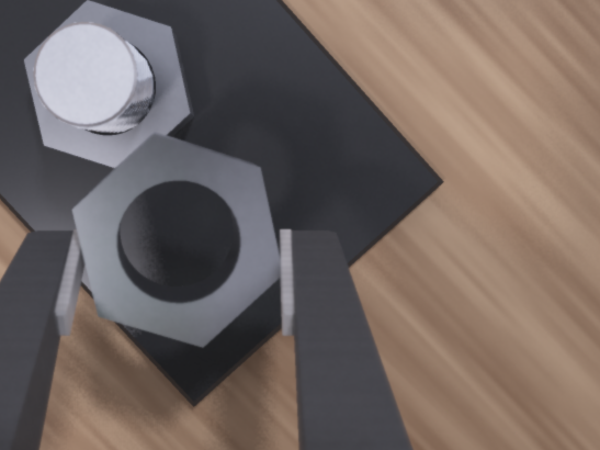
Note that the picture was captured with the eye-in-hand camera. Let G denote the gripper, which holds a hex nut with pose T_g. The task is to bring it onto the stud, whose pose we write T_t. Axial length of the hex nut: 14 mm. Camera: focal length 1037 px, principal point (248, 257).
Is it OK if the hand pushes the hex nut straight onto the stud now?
Not yet. Swing the hex nut's tail end 5° left and 3° toward the top of the picture, pivoting on its leading end. Move the hex nut 13.6 mm left and 22.9 mm toward the top of the picture. Then push it straight on.

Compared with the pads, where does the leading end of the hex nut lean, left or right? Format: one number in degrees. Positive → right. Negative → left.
-5
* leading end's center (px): (177, 230)
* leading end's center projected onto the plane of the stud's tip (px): (178, 229)
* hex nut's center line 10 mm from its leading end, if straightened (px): (171, 235)
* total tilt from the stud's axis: 6°
